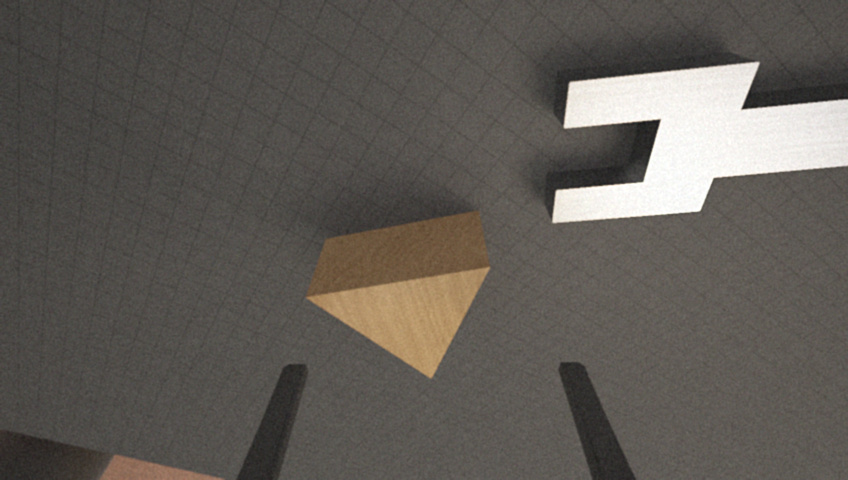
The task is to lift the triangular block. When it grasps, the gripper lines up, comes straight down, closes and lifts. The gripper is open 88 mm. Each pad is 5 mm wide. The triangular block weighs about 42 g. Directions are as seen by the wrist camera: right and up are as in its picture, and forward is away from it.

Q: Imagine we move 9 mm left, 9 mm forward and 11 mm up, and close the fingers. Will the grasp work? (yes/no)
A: no

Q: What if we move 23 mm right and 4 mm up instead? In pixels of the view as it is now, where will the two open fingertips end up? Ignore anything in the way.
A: [371, 355] and [623, 353]

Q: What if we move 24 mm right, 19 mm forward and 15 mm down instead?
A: [382, 387] and [602, 386]

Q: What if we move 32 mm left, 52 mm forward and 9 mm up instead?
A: [275, 313] and [455, 311]

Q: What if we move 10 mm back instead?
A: [297, 378] and [570, 376]

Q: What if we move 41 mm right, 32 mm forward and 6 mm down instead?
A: [423, 355] and [626, 354]

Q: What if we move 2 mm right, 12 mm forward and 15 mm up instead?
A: [321, 316] and [552, 314]
